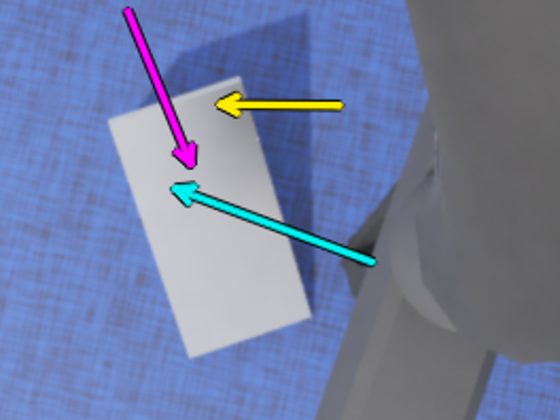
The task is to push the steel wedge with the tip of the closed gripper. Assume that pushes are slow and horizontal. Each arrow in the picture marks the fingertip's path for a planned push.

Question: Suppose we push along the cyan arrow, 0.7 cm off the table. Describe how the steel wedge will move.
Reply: It slides, and turns clockwise by about 40° (seen from above).
